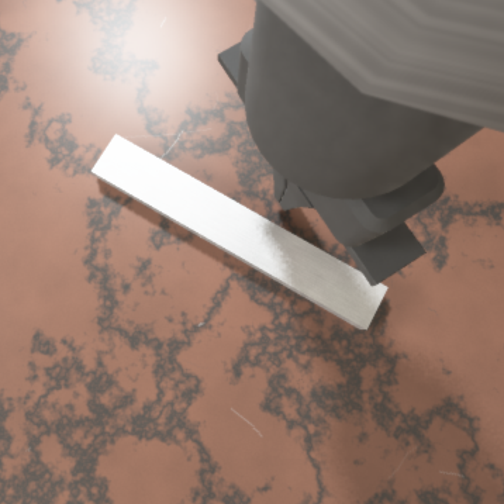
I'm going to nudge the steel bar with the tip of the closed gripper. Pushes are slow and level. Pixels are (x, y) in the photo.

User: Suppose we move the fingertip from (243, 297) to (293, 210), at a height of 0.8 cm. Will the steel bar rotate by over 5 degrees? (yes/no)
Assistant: yes
